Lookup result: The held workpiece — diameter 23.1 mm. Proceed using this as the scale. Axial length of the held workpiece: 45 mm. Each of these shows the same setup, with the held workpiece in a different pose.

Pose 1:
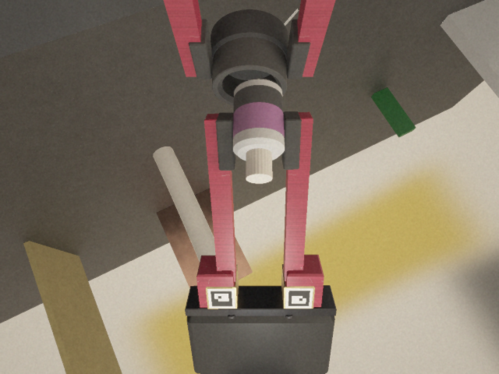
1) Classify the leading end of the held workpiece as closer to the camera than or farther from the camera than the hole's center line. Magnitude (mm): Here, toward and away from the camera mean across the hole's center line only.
0.5 mm farther
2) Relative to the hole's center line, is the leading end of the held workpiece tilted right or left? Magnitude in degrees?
0°
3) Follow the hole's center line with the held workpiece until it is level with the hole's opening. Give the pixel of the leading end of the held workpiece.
(258, 89)

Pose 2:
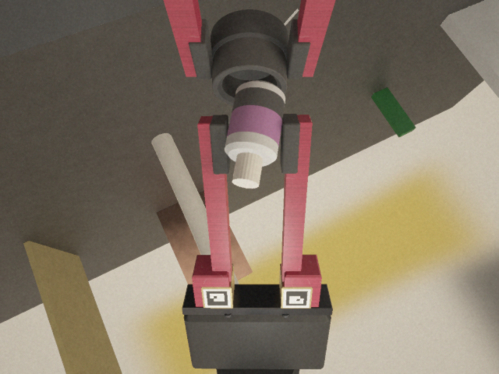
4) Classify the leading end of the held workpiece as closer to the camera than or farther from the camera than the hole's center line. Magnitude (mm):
3.2 mm closer
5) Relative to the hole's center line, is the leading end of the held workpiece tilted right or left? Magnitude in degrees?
9° right
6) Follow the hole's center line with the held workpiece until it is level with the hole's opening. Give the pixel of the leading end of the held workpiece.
(261, 85)

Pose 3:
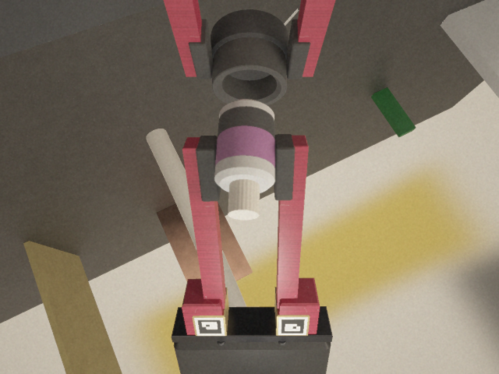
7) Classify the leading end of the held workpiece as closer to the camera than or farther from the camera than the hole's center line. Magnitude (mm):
14.4 mm closer
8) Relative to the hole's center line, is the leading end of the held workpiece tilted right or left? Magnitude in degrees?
2° right
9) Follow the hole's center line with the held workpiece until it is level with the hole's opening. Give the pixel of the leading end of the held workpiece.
(247, 70)

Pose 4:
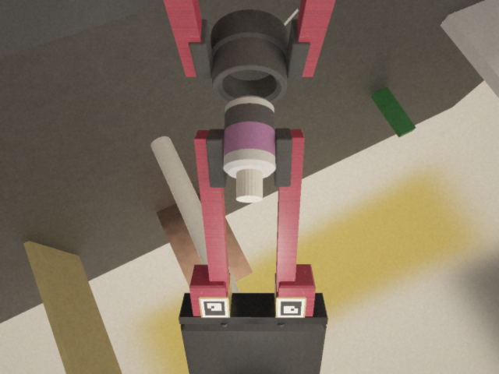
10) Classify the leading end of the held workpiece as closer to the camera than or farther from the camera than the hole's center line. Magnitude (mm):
0.0 mm
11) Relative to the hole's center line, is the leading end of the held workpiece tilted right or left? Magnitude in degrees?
0°
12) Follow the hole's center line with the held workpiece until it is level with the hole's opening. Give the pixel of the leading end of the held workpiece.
(249, 89)

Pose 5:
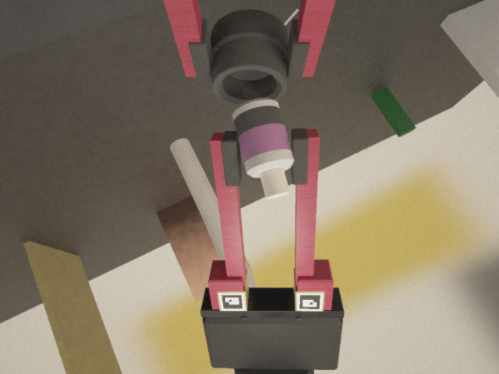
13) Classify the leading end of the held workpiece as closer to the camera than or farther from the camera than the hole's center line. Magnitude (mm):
5.9 mm farther
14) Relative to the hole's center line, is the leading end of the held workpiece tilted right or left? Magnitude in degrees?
14° left
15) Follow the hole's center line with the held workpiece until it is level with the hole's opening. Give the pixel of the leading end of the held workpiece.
(254, 96)

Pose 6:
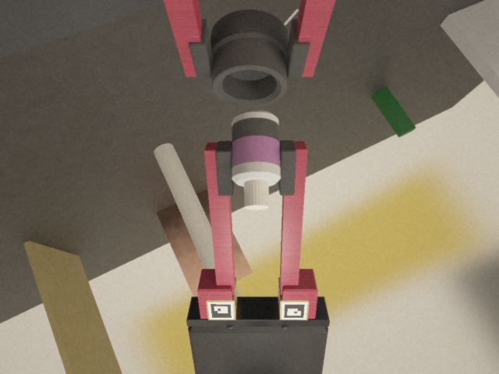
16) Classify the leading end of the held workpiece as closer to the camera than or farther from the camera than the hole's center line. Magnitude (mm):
10.3 mm farther
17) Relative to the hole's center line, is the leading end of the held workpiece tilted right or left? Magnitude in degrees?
1° left
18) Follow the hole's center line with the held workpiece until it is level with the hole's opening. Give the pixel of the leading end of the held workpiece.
(255, 100)

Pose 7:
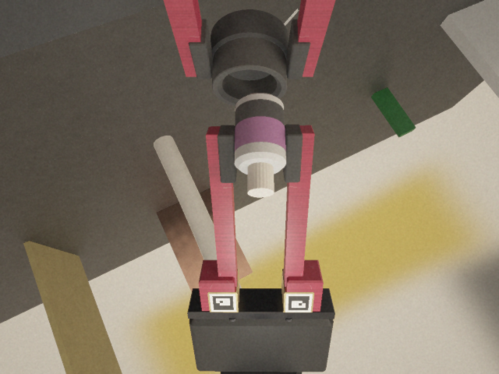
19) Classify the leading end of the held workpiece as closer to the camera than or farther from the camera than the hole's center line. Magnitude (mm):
2.8 mm farther
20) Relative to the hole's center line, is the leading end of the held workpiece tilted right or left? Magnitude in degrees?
0°
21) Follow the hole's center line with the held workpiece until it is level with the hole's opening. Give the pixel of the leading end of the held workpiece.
(259, 92)

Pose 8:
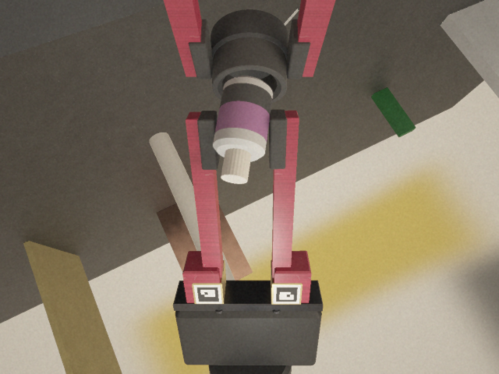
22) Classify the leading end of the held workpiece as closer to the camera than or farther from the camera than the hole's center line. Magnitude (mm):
3.6 mm closer
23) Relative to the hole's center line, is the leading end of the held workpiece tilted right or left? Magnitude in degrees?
8° right
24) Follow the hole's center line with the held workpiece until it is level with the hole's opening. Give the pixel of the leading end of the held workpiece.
(248, 84)
